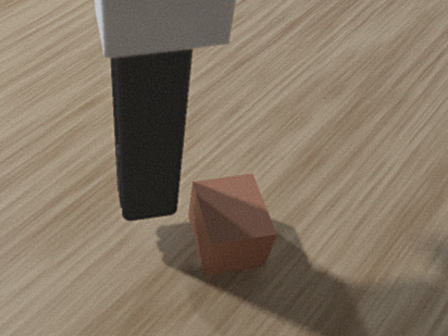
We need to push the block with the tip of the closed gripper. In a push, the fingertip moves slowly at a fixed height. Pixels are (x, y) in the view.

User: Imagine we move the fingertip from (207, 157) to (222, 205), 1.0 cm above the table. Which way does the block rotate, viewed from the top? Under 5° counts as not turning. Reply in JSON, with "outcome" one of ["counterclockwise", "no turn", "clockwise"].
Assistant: {"outcome": "no turn"}
